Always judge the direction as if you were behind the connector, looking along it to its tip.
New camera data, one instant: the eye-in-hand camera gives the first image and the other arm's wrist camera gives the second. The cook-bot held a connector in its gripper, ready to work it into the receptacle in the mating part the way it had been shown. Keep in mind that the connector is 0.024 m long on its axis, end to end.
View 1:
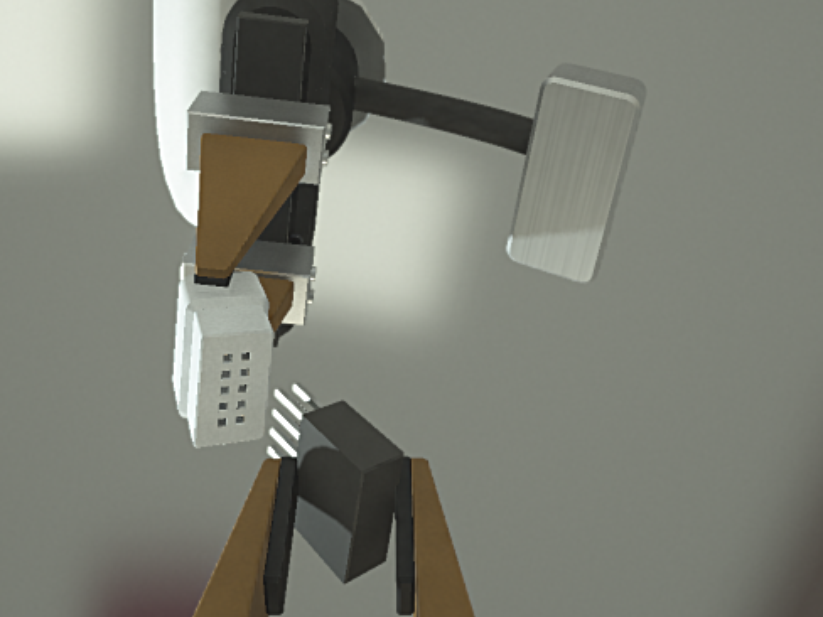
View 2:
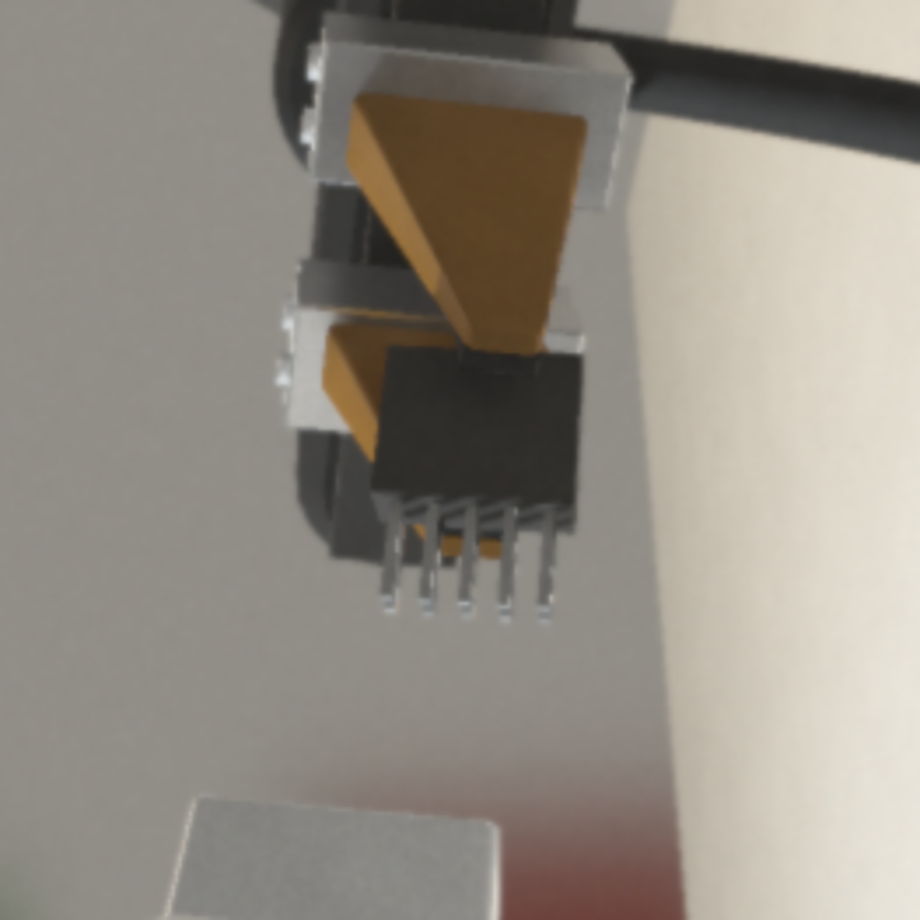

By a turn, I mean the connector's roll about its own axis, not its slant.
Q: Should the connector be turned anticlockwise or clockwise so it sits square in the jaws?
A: Anticlockwise
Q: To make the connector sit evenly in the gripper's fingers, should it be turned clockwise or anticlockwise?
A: Anticlockwise
